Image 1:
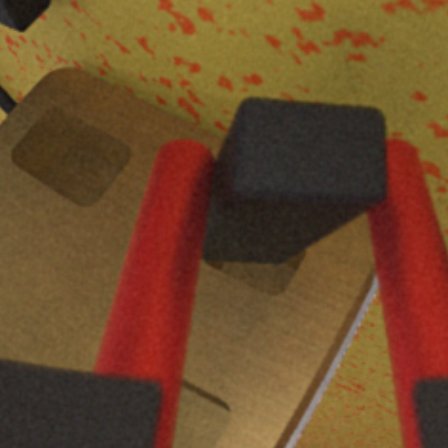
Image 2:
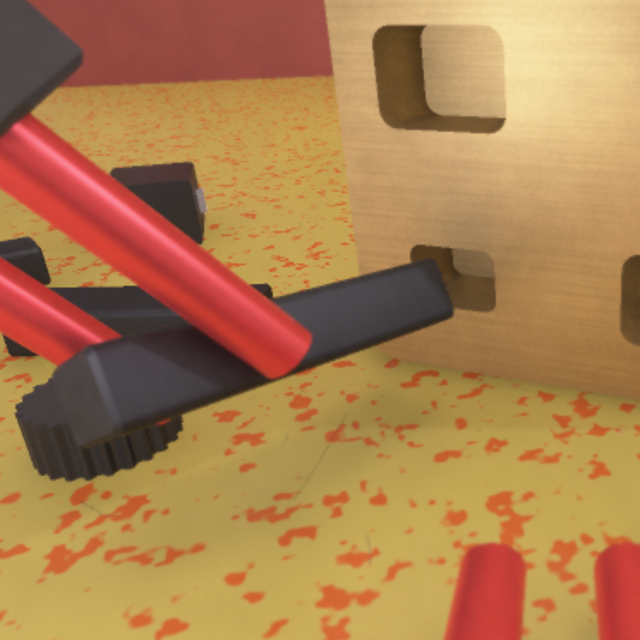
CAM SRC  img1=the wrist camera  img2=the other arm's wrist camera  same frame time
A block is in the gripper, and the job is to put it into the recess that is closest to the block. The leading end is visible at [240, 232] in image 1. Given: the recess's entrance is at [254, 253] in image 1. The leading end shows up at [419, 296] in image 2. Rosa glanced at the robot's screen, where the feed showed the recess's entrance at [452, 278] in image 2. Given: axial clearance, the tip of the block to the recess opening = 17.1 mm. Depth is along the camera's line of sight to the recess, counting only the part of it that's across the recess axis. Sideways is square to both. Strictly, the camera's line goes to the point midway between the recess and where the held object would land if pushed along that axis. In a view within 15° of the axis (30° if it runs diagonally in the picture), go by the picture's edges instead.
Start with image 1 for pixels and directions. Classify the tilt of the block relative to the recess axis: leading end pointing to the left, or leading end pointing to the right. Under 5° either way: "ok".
Left

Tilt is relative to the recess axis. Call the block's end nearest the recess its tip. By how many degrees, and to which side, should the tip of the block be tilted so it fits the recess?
10° to the right

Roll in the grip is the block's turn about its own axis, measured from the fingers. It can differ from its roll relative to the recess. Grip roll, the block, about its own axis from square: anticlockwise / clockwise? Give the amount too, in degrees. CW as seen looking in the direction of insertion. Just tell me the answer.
Clockwise, 1°

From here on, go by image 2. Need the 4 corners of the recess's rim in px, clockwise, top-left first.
[409, 243], [493, 252], [496, 314], [414, 303]

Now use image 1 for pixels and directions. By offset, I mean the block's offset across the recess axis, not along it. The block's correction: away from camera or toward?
Away from the camera.

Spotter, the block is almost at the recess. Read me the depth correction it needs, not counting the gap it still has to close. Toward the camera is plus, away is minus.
-1.2 mm

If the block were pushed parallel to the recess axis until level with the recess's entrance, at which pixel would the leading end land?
[246, 259]

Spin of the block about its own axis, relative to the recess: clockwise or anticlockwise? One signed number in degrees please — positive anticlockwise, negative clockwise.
28

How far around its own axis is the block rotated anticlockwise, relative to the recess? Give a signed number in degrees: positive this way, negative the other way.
28

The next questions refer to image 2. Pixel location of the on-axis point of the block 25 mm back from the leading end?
[322, 327]

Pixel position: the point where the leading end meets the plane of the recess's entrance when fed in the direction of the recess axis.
[454, 270]

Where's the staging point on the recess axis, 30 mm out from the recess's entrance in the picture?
[387, 329]

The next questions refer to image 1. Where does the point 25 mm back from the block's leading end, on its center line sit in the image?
[260, 211]

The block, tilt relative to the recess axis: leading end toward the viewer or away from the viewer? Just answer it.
Away

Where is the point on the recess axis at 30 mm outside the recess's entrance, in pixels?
[243, 201]
